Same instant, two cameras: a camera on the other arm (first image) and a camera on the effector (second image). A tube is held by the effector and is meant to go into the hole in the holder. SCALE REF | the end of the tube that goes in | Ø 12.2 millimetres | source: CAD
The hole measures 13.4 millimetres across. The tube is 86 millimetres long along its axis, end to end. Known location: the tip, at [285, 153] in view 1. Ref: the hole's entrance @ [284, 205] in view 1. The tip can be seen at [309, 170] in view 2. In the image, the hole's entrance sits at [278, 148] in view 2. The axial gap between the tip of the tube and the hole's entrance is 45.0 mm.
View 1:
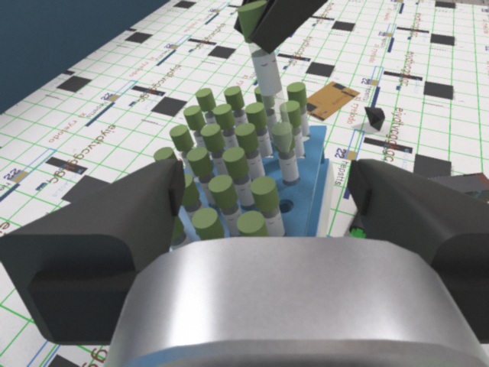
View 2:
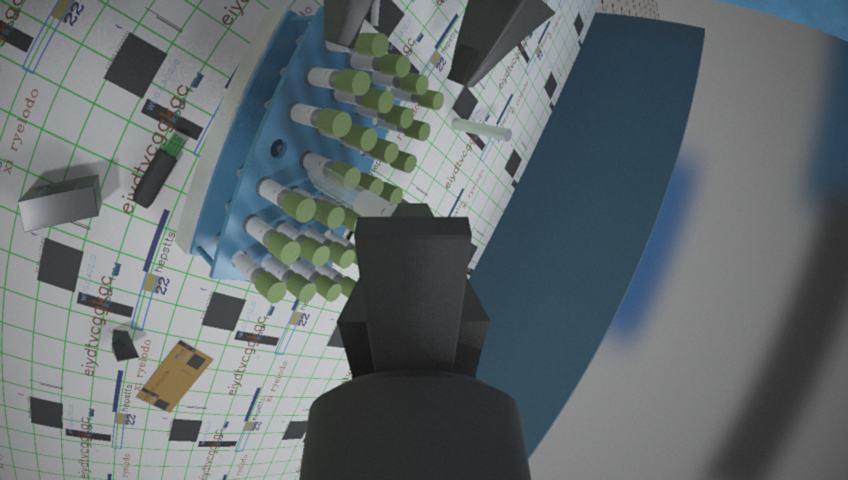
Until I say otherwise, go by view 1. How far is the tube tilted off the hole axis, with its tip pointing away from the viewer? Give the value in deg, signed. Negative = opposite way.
-5
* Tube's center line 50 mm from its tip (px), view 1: [268, 77]
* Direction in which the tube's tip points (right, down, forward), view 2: [-0.79, -0.46, 0.40]
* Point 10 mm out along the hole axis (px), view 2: [286, 152]
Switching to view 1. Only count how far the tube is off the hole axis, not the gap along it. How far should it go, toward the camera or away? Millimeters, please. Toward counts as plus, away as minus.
+2.1 mm
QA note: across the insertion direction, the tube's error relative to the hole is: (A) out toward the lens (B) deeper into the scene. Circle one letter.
B
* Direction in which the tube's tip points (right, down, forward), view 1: [0.26, 0.76, 0.60]
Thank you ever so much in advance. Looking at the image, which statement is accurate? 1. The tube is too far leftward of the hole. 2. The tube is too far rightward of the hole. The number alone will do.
2
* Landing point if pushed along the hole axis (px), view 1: [294, 201]
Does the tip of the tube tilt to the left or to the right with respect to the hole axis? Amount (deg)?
Right, 2°
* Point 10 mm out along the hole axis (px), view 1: [282, 196]
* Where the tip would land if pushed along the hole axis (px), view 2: [268, 152]
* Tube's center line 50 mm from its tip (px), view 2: [373, 207]
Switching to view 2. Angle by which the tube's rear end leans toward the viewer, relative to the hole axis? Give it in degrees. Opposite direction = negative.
-4
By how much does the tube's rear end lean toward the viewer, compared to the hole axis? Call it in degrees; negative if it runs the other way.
-4
